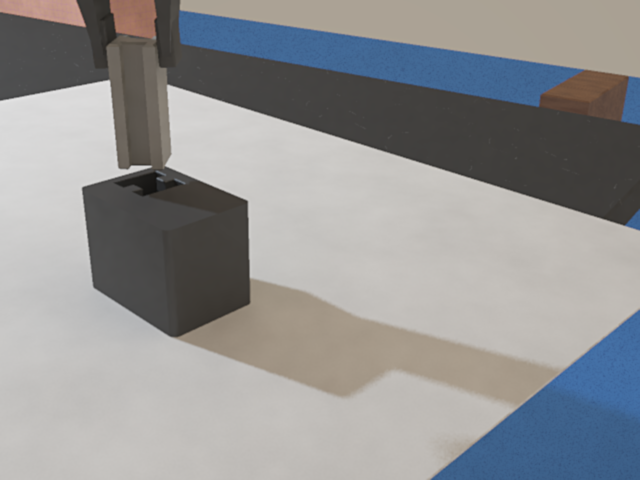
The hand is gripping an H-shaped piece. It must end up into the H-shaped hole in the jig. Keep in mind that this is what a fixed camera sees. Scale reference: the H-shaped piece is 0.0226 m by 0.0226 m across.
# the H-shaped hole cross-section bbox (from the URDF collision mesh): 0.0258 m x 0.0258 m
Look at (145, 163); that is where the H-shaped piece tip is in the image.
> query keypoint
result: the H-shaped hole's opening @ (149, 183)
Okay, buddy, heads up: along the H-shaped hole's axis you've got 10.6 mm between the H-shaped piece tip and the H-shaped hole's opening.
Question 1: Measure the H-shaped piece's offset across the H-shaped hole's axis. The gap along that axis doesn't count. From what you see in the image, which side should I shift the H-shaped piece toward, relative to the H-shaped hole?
The right
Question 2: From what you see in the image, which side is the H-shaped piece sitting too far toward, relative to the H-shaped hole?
The left
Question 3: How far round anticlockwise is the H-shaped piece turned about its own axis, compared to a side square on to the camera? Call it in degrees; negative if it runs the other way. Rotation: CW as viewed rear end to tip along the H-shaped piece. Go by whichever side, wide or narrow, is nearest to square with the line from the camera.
-14
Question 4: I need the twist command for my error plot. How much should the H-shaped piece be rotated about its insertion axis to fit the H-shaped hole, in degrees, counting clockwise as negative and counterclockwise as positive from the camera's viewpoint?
-43°
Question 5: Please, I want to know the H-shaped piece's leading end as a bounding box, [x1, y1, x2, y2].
[121, 156, 169, 170]
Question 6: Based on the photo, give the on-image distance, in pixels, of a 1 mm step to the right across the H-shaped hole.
2.0
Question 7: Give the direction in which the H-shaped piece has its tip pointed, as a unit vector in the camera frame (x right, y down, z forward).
[-0.01, 0.91, 0.41]
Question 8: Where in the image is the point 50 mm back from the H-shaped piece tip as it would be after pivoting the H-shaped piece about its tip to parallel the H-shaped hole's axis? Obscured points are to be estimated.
(137, 65)
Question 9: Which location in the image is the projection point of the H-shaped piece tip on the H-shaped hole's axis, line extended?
(147, 163)
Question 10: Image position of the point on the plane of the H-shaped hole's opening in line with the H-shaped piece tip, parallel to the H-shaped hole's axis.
(147, 182)
